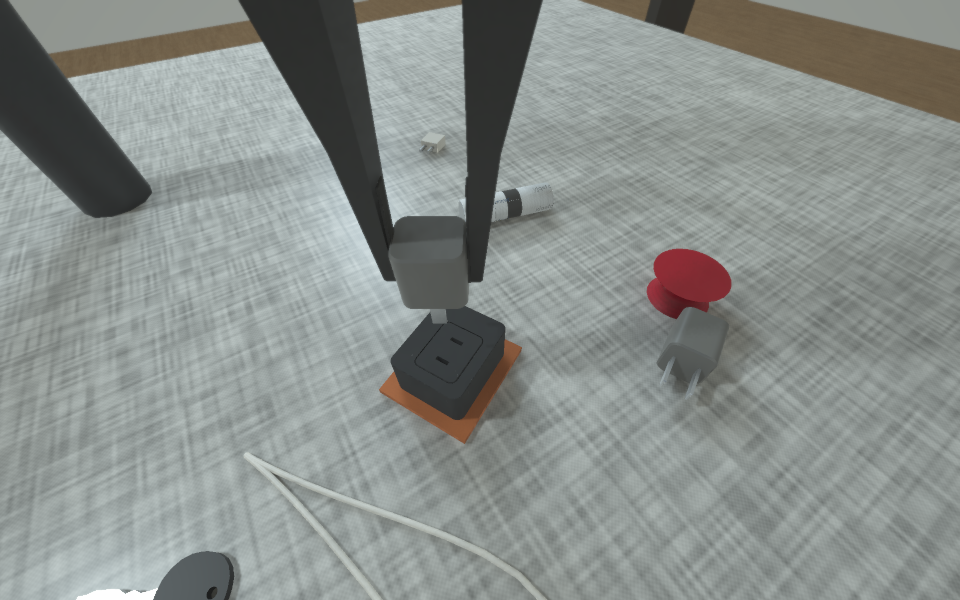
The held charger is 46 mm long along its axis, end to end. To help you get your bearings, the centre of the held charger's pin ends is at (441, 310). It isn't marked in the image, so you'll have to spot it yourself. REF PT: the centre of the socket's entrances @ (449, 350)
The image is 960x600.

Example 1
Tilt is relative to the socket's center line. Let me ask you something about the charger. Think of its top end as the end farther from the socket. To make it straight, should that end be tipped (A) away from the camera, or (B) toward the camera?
A
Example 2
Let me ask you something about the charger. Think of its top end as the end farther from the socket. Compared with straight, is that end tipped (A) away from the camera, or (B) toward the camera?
B
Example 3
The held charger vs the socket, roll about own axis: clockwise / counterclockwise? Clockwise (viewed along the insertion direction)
Counterclockwise
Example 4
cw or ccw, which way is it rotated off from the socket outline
ccw
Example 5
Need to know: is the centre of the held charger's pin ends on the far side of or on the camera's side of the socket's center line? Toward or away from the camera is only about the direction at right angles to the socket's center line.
Far side
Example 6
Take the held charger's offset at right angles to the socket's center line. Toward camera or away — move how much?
6 mm toward the camera.
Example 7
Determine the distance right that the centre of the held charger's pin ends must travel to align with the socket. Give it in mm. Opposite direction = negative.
1
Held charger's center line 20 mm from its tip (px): (436, 282)
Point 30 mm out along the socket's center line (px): (444, 313)
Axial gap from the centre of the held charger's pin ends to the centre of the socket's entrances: 25 mm
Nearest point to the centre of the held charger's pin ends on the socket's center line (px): (445, 321)
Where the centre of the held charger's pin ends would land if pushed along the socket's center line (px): (445, 340)
